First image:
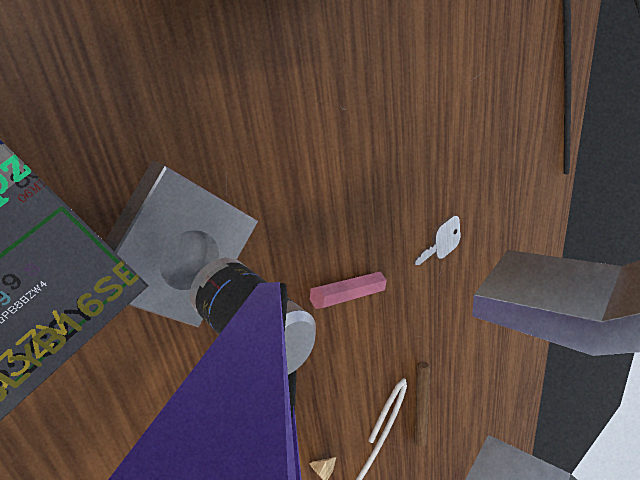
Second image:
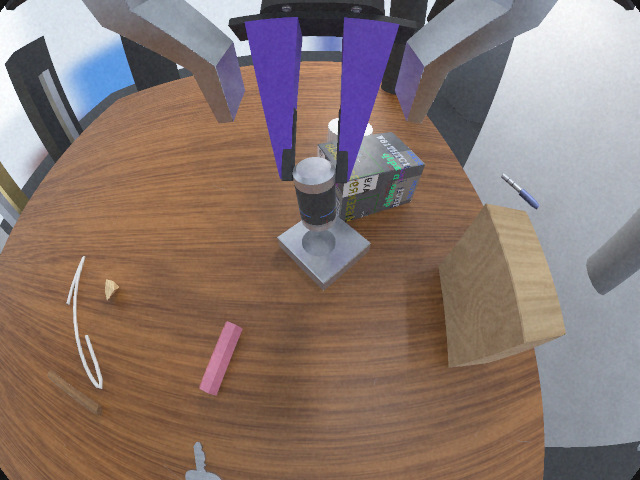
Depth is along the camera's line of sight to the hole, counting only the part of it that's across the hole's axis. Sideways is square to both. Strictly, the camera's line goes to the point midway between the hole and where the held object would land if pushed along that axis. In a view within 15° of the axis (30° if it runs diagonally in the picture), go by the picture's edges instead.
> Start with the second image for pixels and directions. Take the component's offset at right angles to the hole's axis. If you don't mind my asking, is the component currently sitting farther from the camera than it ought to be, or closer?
farther

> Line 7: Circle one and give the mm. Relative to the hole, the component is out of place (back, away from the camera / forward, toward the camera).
Back, away from the camera, 1 mm

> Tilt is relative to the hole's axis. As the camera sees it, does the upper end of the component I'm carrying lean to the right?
No

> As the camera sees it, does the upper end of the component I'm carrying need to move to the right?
Yes

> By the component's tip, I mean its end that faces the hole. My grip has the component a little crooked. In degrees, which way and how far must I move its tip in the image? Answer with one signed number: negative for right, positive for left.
4°
